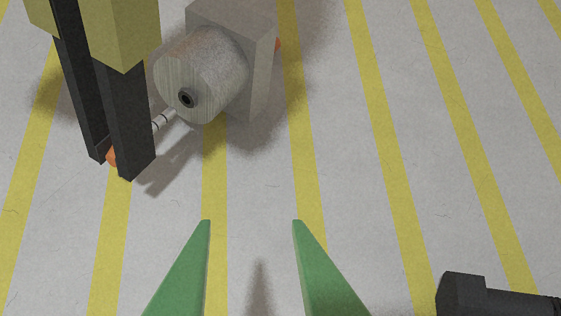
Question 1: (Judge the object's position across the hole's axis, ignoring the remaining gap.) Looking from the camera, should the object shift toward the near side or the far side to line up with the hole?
Near side
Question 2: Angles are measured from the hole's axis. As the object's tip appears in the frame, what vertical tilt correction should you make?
Tip tilted up
